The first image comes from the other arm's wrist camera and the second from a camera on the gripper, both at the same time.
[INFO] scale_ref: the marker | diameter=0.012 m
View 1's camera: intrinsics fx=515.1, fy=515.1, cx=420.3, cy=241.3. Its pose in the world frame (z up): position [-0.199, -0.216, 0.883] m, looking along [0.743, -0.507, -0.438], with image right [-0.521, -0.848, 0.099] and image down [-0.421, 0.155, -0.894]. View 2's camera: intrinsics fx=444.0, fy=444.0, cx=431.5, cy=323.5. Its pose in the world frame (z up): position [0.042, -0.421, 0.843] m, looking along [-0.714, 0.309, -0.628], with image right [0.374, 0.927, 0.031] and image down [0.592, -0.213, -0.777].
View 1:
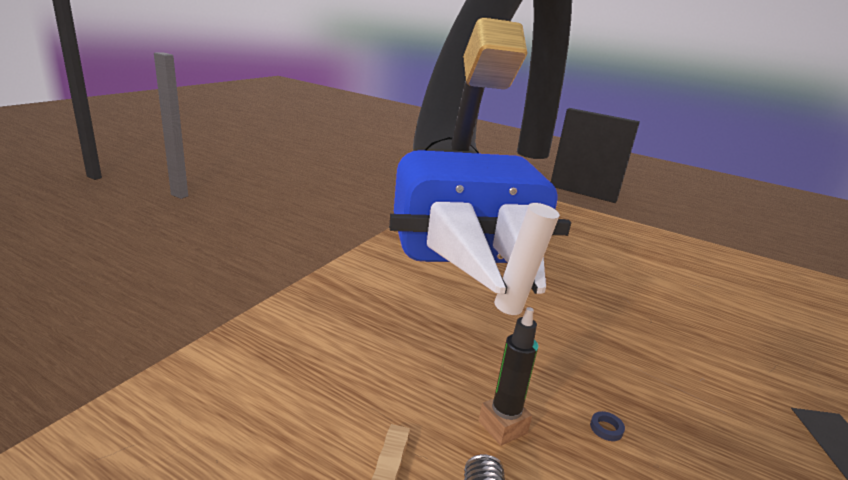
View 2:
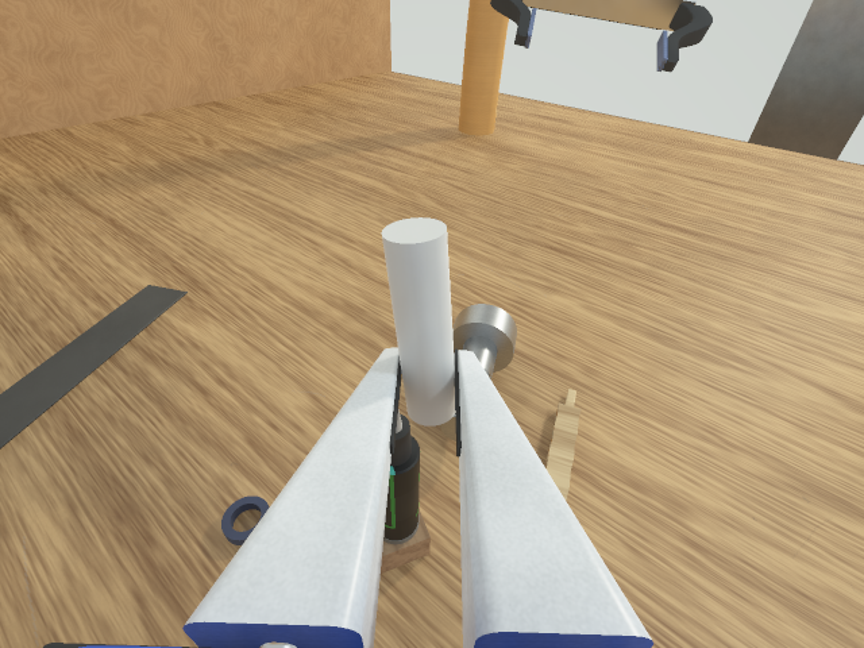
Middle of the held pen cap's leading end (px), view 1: (508, 306)
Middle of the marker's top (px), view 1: (529, 309)
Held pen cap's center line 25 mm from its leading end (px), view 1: (523, 266)
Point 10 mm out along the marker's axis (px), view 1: (533, 293)
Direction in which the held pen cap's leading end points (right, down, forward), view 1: [-0.21, 0.85, 0.48]
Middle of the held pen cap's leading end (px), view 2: (432, 408)
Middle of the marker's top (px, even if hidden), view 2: (392, 408)
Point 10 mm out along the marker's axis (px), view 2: (391, 385)
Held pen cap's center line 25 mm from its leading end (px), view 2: (425, 341)
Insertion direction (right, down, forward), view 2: [-0.03, 0.78, 0.63]
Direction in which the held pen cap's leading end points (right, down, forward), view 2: [0.07, 0.82, 0.57]
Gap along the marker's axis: 1.4 mm
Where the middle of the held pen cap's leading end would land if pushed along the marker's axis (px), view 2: (431, 411)
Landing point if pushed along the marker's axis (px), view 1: (507, 308)
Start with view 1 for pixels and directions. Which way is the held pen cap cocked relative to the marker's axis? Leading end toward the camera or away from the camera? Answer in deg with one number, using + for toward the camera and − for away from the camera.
-1
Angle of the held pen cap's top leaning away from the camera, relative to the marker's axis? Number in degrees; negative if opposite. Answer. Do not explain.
-1
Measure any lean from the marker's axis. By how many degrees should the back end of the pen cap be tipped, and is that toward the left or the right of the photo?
7°, toward the left.
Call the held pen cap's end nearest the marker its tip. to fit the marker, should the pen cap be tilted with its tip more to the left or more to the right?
right
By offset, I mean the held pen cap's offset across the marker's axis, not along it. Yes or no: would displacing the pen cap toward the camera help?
No
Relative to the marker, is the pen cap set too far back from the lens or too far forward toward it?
Too far forward toward the lens, 4.5 mm.
